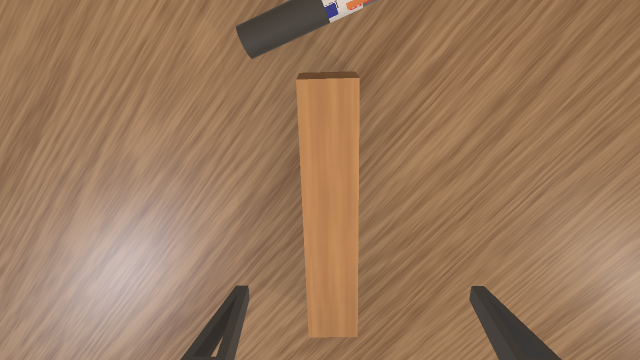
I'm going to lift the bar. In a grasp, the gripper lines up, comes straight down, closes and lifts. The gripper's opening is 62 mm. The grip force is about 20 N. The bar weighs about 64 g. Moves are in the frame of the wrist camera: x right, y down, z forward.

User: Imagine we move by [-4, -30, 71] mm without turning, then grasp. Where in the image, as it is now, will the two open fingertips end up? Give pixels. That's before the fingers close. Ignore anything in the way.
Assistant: [267, 182] and [402, 182]

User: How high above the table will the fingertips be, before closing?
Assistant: 34 mm

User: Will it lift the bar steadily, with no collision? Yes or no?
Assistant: No
